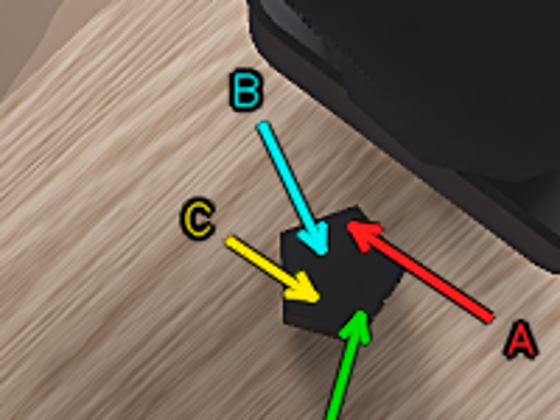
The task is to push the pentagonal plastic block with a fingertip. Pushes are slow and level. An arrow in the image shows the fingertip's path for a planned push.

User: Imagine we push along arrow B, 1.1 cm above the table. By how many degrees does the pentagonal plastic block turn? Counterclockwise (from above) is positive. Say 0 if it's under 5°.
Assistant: 0
